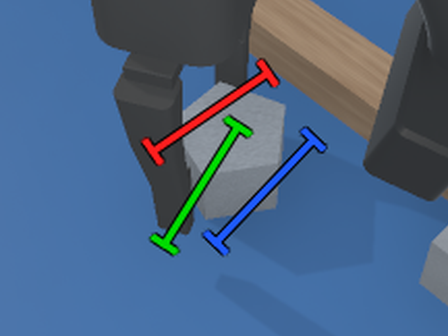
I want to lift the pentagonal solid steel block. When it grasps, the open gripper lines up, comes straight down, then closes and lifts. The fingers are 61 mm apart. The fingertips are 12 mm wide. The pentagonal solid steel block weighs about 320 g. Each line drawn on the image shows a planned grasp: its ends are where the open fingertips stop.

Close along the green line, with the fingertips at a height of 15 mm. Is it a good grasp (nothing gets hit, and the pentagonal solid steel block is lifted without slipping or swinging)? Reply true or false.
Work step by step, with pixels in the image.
Open fingertips: (164, 244) and (238, 126)
Way in: a finger hits the pentagonal solid steel block at (224, 97).
Answer: false
